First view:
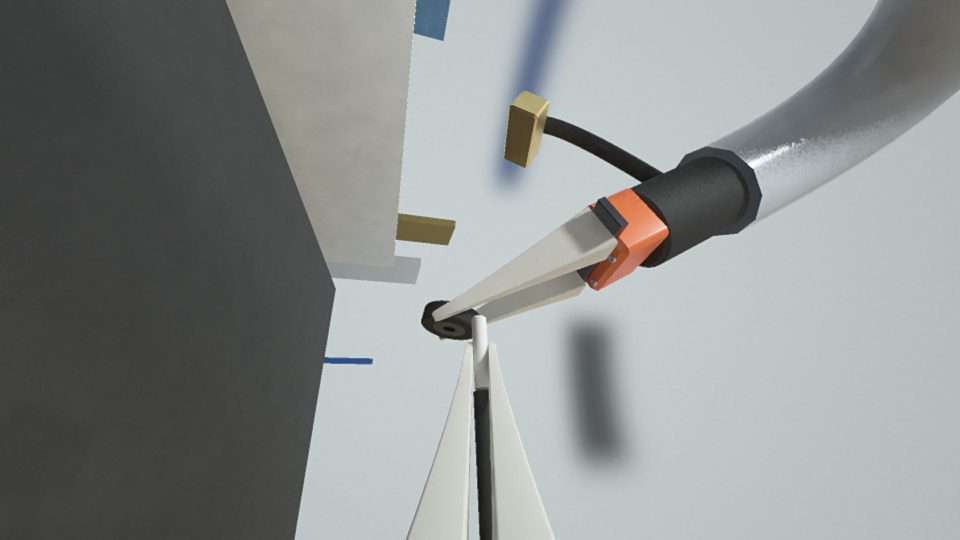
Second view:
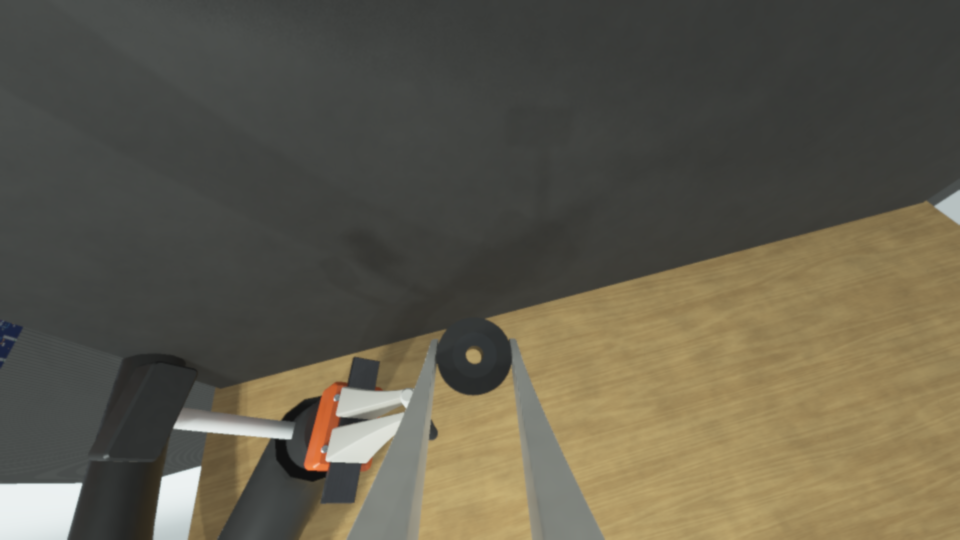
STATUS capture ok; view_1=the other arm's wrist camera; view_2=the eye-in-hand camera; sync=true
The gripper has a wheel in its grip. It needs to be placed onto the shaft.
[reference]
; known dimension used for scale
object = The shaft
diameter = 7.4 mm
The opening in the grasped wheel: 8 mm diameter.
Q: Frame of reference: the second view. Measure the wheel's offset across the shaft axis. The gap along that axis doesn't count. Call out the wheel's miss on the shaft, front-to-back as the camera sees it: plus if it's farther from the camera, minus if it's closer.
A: +6.1 mm
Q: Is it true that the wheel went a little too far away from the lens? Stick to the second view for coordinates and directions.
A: Yes
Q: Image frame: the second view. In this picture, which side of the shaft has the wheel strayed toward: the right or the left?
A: It has strayed toward the right.
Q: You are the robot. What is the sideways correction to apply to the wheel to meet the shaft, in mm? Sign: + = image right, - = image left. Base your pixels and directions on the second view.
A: -34.3 mm
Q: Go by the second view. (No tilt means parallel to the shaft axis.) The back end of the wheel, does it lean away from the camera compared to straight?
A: No
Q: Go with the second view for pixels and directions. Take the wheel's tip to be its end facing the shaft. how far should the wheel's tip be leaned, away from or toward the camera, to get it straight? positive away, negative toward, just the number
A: -14°
